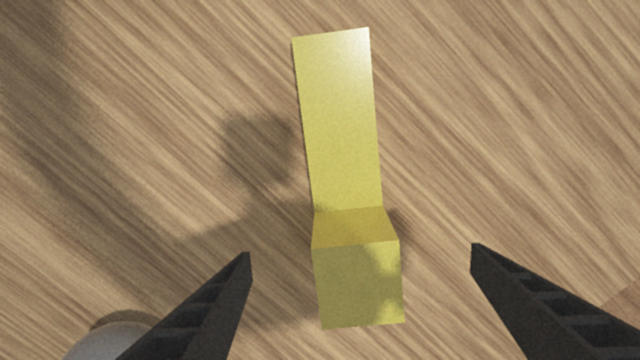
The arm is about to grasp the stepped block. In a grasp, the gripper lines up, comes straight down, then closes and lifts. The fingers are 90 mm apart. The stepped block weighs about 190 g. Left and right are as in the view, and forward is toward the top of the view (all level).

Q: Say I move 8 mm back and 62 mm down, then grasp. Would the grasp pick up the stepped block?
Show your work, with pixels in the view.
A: Open fingertips: [273, 226] and [427, 220]
Their height above the table: 36 mm
Way in: clear.
The fingers overlap it by 32 mm from their tips.
Width at the pads: 44 mm
Once gripped, the pads press on it head-on.
Weight: about 190 g
Center of mass: [349, 214], 2 mm horizontally from the middle of where it's gripped
The pads can hold that.
Answer: Yes.

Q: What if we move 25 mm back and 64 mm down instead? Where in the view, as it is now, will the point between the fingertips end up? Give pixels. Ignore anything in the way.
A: [349, 249]

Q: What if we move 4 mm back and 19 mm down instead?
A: [356, 250]

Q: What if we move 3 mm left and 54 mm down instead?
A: [345, 215]

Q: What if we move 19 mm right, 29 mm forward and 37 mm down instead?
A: [393, 172]

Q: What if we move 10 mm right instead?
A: [384, 263]

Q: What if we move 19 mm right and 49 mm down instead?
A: [387, 219]

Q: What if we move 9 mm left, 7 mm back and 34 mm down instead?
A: [336, 242]
